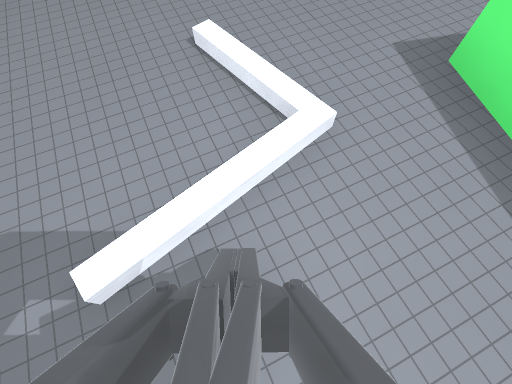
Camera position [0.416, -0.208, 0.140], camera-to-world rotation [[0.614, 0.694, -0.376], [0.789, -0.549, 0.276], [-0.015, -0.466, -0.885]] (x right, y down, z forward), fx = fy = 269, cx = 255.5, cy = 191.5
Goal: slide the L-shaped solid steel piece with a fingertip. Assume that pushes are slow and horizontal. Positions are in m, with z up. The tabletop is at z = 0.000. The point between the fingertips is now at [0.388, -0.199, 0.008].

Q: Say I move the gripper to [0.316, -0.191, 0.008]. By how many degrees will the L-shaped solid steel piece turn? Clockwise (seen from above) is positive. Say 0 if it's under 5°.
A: 24
